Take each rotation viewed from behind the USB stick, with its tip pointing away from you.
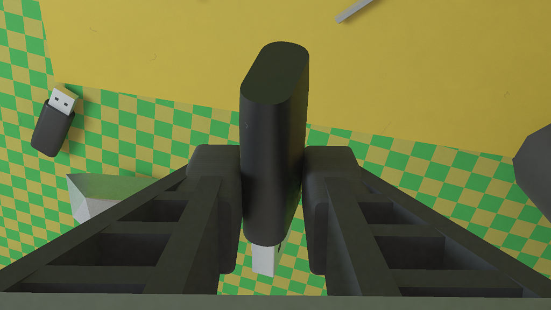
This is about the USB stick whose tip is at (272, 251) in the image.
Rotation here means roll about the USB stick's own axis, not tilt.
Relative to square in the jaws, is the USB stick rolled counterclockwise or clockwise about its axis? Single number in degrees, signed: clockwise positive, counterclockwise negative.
+17.4
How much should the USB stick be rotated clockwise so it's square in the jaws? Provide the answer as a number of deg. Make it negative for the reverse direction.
-17.4
